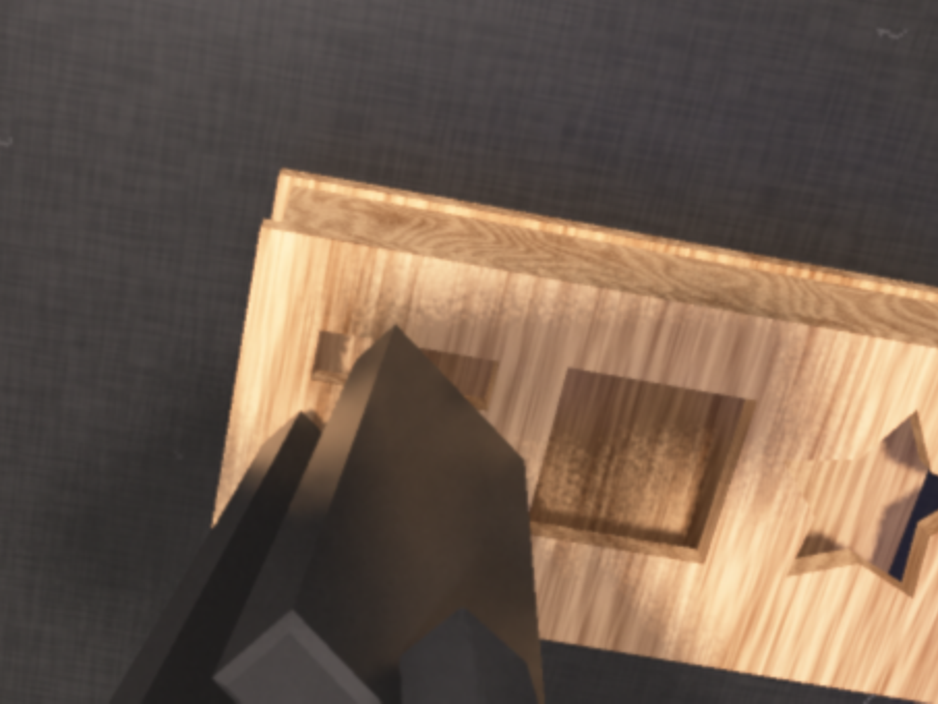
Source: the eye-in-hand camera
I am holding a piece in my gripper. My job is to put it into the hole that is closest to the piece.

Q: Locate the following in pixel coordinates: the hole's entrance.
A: x=392, y=426
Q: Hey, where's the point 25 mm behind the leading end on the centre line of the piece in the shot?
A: x=380, y=499
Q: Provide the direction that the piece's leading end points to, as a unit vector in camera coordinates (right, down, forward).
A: [0.11, -0.14, 0.98]
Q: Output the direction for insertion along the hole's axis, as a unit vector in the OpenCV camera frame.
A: [0.01, -0.30, 0.95]
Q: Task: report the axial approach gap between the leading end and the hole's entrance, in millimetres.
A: 13
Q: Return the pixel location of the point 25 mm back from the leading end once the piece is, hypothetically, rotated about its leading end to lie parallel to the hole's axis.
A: x=393, y=519
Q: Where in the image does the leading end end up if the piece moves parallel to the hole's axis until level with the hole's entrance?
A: x=392, y=420
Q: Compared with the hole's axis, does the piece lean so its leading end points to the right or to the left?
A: Right
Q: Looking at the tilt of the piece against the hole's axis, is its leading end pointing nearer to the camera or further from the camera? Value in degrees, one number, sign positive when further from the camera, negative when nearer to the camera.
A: 9
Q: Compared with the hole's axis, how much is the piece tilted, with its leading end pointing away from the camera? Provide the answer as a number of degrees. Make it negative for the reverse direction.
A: 9
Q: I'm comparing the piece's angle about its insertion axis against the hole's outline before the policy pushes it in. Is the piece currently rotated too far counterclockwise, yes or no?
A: No.
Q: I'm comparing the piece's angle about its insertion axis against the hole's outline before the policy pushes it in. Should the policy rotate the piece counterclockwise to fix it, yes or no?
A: Yes.
